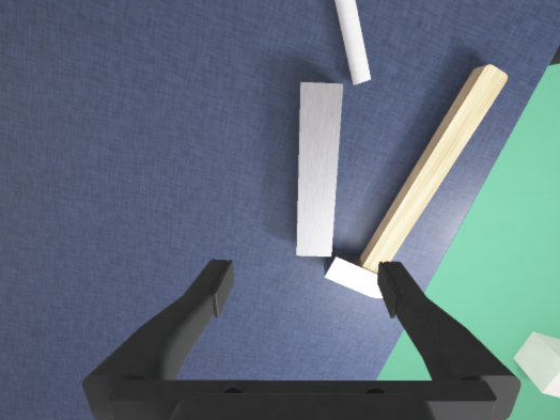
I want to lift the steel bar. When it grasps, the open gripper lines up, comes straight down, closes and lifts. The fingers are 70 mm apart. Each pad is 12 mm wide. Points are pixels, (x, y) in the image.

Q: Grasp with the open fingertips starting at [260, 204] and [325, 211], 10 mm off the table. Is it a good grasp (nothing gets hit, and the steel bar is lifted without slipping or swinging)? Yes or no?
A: No
